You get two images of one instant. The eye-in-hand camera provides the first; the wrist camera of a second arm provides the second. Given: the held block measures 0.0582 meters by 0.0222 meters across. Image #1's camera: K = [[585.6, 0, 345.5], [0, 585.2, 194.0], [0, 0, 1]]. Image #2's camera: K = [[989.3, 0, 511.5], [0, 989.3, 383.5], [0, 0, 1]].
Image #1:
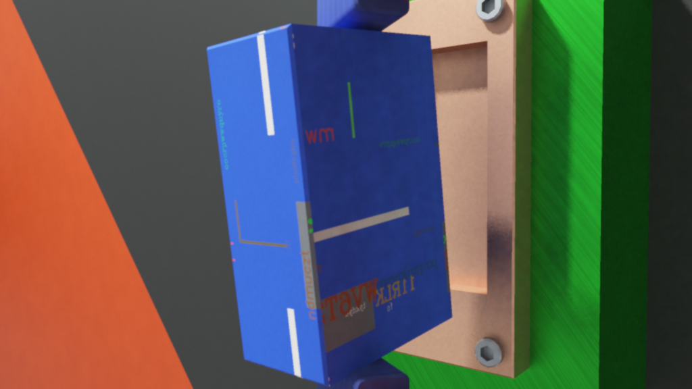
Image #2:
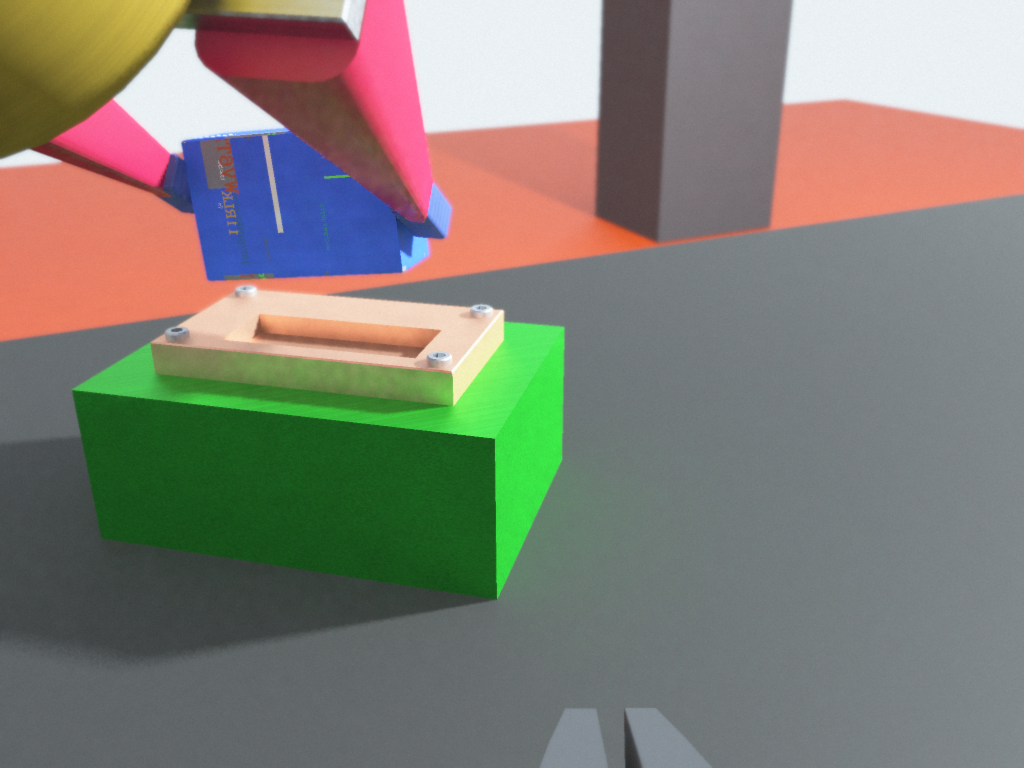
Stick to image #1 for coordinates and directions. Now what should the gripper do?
Swing the held block's back end 6° toward the top of the picture and 4° nearer to the camera, pivoting on its leading end. Move the held block 2.4 mm toward the top of the picture. Then guide it straight in.
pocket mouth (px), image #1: x=443, y=168
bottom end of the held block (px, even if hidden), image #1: x=400, y=180
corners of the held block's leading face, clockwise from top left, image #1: x=351, y=55, x=430, y=39, x=451, y=313, x=374, y=300
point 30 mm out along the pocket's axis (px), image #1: x=371, y=170
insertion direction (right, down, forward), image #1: [0.62, -0.04, 0.78]
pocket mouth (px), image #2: x=332, y=334
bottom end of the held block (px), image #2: x=319, y=269
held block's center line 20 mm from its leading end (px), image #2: x=308, y=197
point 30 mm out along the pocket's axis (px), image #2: x=324, y=233
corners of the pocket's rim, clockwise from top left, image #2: x=221, y=339, x=259, y=313, x=441, y=329, x=415, y=358
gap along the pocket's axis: 19.6 mm
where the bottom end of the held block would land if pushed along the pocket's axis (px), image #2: x=324, y=334
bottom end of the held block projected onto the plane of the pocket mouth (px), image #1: x=444, y=178
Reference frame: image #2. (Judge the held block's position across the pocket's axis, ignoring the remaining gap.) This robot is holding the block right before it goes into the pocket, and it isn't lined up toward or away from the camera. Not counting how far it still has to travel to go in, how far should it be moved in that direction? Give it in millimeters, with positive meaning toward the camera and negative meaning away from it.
+0.9 mm
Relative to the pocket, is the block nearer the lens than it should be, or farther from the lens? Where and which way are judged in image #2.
Farther
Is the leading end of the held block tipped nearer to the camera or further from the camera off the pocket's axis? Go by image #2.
nearer
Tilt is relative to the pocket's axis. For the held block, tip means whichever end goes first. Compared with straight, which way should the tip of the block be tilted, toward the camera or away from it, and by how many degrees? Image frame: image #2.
Away from the camera, 6°
